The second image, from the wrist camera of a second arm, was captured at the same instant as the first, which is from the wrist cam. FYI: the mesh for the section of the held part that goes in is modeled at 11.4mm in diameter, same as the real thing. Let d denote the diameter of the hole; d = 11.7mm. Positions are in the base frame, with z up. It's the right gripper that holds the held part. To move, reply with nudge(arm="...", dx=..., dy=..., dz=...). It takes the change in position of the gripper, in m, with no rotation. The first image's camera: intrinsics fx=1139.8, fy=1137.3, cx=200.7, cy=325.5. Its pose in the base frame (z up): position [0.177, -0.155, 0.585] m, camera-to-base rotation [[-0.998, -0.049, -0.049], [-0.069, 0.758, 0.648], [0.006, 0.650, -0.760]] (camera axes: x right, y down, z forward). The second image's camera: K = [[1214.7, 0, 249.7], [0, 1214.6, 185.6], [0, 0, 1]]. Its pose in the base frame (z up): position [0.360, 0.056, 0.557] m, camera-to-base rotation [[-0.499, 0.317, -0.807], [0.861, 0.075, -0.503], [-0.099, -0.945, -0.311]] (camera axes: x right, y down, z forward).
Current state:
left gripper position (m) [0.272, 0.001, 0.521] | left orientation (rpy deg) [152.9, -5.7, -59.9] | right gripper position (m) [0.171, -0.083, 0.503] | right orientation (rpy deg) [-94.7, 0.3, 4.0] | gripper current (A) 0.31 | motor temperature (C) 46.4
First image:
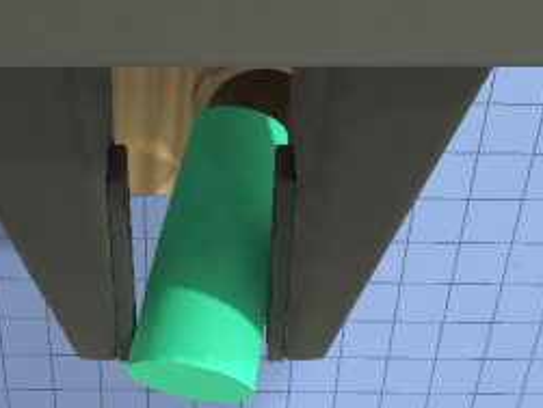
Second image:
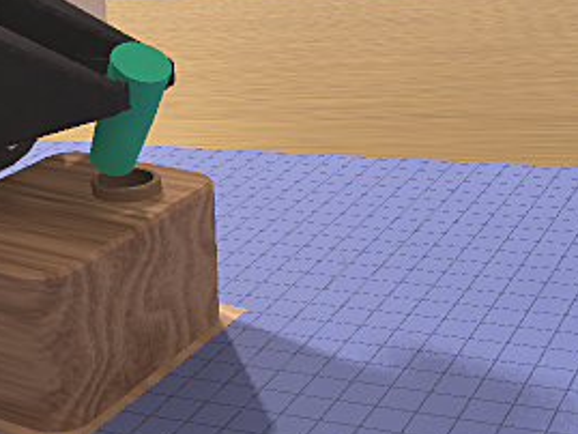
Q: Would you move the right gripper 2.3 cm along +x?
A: nudge(arm="right", dx=0.023, dy=0.000, dz=0.000)
